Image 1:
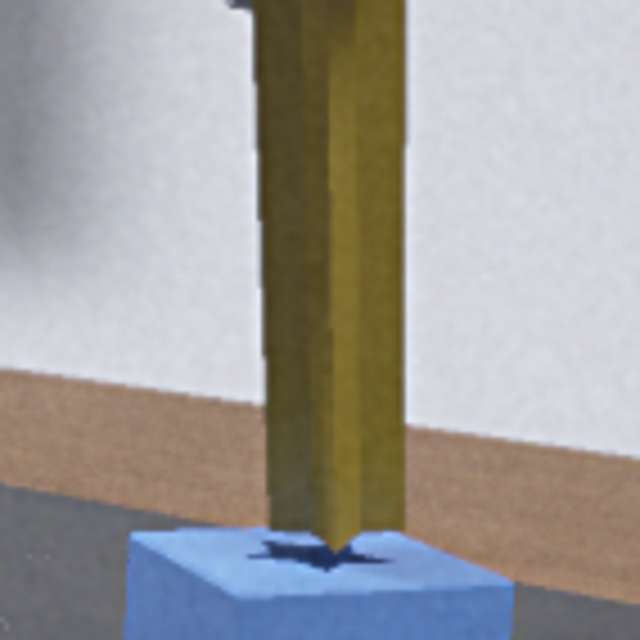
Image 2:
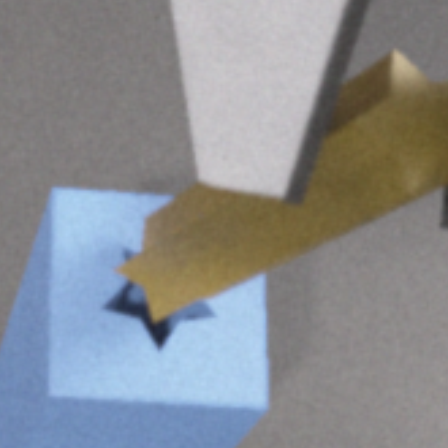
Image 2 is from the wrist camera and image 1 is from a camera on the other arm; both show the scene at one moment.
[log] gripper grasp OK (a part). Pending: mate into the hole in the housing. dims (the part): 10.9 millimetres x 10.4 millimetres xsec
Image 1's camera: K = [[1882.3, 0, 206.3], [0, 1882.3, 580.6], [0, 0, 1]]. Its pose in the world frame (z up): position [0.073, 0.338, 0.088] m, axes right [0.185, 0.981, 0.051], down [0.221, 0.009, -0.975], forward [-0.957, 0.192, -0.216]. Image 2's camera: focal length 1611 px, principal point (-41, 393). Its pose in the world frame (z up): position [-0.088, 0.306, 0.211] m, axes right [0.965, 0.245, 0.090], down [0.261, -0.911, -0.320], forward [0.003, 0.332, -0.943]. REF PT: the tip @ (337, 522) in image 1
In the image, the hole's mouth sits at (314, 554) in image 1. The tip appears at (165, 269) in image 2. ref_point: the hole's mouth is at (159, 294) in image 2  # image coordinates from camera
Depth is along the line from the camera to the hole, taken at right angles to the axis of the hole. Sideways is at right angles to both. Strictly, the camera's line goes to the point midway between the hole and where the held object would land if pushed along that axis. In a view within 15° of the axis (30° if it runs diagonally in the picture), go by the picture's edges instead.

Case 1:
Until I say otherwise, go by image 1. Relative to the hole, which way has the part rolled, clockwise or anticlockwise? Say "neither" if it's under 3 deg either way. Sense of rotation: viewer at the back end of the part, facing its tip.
clockwise

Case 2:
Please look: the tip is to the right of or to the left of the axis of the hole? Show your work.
Tip at (337, 522), hole at (314, 554)
Gap along the axis ≈ 2.6 mm
Pushed straight in, it lands at (335, 554)
Its miss has a component of 20.4 px to the right
Scale that way ≈ 12.49 px/mm
Offset = 20.4 / 12.49 = 1.6 mm
=> right

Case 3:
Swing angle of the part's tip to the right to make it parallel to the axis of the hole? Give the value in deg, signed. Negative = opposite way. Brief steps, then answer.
Tip at (337, 522)
30 mm back along its center line: (331, 147)
If it were straight, that would be at (363, 137)
The difference has a component of 30.7 px to the left
At about 13.36 px/mm, that's 30.7 / 13.36 = 2.3 mm
Its back end leans asin(2.3 / 30) = 4° that way, so its tip points to the right
=> -4

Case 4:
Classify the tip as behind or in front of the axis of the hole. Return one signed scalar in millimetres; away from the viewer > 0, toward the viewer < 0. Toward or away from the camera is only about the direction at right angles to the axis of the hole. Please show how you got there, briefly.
Image 1: tip at (337, 522), hole at (314, 554)
Image 2: tip at (165, 269), hole at (159, 294)
Let g be the gap along the axis, d the offset away from image 1's camera, and s the offset to the right in image 1
s ≈ 1.6 mm
In image 1 it looks 2.7 mm out along the axis: 0.98 g + 0.2 d = 2.7
In image 2 it looks -0.7 mm across the axis (right is positive): -1.0 d + 0.01 s = -0.7
Solving: g = 2.6 mm, d = 0.7 mm
=> 0.7

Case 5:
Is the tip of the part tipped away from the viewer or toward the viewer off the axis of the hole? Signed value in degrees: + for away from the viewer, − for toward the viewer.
13

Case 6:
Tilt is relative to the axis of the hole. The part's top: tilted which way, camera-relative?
Toward the camera.
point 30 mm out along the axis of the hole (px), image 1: (339, 171)
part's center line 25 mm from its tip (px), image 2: (270, 209)
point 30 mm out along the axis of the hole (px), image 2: (230, 163)
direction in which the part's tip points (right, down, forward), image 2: [-0.25, 0.14, 0.96]
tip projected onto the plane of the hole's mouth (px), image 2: (159, 279)

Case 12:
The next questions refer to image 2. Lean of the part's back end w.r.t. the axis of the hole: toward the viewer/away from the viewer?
toward
